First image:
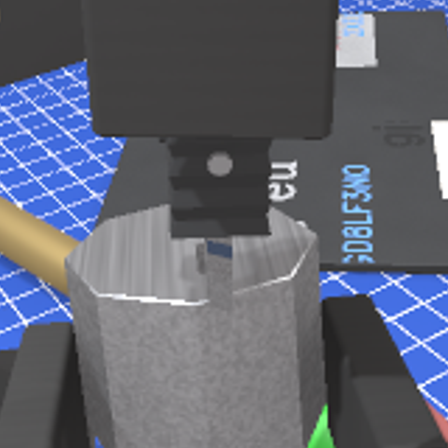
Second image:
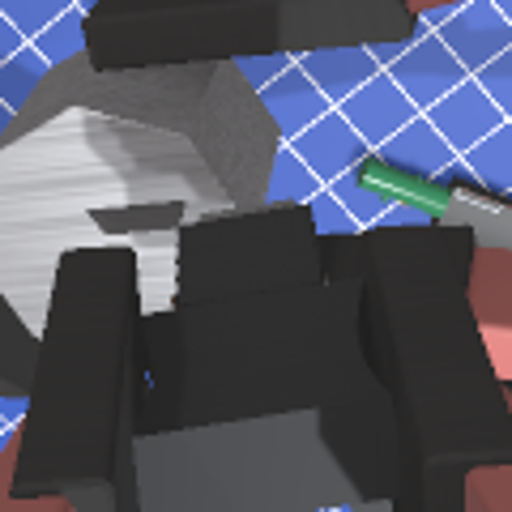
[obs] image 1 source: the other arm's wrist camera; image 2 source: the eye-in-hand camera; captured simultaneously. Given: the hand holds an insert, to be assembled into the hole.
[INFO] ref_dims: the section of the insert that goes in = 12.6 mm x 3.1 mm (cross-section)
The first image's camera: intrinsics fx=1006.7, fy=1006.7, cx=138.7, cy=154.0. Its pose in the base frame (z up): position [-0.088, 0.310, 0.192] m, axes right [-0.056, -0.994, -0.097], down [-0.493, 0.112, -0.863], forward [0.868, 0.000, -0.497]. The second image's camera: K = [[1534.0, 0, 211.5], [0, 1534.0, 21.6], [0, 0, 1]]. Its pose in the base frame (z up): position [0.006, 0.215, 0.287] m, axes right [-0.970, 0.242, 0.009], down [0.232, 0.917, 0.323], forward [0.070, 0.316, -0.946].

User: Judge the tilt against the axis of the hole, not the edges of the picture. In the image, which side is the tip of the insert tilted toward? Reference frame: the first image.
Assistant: Left

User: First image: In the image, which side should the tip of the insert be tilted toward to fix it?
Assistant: Right

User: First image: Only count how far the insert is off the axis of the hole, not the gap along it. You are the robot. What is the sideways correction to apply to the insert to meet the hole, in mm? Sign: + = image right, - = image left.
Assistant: -0.8 mm

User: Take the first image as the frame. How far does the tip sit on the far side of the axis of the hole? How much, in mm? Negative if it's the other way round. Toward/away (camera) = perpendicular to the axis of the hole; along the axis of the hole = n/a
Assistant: -15.7

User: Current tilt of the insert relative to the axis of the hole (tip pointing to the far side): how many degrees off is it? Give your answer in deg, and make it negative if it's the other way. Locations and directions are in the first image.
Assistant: 12

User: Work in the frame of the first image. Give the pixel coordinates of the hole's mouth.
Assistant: (210, 257)

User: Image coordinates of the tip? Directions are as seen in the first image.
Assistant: (218, 284)

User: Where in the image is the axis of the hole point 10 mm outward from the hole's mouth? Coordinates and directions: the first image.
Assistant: (204, 196)

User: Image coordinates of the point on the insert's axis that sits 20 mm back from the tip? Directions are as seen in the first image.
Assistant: (216, 157)

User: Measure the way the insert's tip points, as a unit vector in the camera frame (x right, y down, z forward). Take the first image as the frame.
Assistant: [0.05, 0.86, 0.50]

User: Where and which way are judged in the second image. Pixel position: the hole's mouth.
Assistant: (138, 218)

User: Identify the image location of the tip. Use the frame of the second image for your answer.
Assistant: (248, 216)

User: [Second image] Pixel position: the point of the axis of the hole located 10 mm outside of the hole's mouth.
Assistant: (121, 256)

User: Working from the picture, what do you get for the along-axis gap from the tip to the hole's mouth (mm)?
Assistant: 3.1 mm

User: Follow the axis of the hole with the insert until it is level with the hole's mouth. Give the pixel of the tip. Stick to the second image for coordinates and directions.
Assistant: (252, 204)

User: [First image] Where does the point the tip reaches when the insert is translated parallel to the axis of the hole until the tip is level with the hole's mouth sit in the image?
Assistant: (219, 305)

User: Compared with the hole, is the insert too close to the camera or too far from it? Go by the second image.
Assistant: Too close

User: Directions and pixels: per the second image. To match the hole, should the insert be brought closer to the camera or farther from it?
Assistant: Farther
